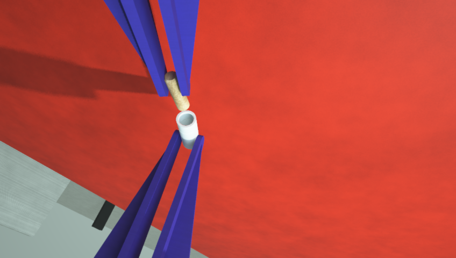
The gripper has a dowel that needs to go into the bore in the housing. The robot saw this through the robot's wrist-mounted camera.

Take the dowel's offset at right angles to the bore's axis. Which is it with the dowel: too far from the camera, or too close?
Too far from the camera, 3 mm.
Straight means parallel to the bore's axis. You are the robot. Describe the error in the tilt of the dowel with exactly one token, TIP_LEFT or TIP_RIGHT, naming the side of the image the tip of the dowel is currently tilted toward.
TIP_RIGHT
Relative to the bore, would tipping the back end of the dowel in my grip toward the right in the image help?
Yes
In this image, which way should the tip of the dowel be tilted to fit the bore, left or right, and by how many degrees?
Left, 7 degrees
